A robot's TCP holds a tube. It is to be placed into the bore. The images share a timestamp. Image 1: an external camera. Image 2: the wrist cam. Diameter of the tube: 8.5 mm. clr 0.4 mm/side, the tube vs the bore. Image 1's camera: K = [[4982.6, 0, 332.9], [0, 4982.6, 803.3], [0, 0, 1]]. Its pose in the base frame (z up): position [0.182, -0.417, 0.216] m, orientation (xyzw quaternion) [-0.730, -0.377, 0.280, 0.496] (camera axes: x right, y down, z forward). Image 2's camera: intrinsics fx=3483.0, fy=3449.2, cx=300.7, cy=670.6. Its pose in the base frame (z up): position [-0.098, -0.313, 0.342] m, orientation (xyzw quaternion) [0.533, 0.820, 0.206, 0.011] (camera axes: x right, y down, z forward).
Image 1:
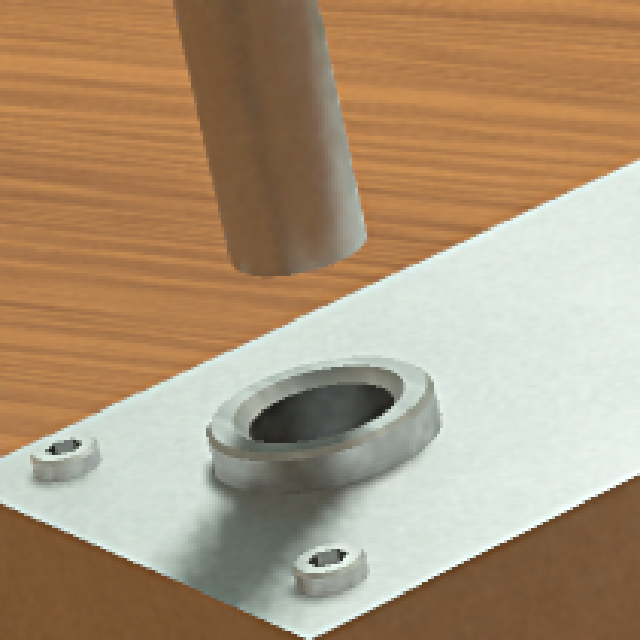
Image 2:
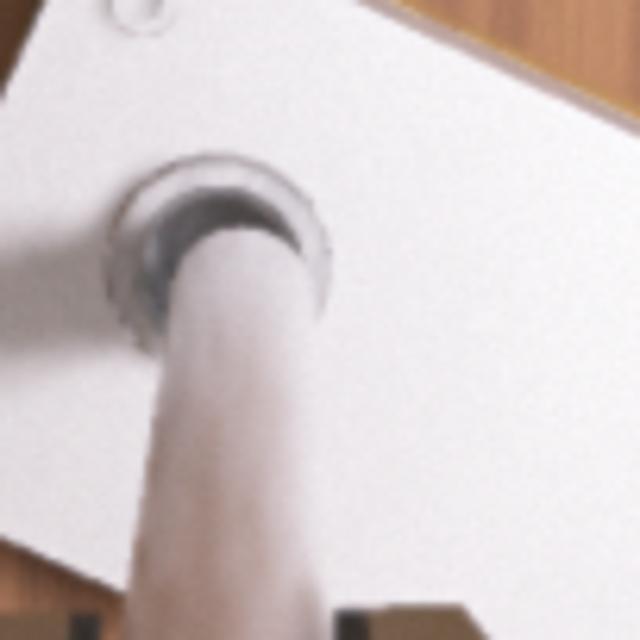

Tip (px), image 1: [298, 247]
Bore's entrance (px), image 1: [318, 403]
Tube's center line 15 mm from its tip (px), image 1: [248, 16]
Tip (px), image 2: [241, 297]
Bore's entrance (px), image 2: [217, 270]
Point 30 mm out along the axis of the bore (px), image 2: [209, 355]
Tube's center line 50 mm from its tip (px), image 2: [232, 494]
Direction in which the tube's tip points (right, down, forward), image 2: [-0.01, -0.29, 0.96]
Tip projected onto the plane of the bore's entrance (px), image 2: [242, 272]
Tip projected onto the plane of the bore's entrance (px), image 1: [332, 392]
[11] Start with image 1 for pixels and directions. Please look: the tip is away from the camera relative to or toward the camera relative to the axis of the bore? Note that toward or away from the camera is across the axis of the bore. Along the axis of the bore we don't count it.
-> Away
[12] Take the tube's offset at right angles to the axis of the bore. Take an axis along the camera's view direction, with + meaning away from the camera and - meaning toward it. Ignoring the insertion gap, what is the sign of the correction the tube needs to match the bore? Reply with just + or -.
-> -
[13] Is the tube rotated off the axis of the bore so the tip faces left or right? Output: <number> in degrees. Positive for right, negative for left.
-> -1
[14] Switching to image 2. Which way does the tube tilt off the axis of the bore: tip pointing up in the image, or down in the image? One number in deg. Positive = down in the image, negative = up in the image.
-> -1
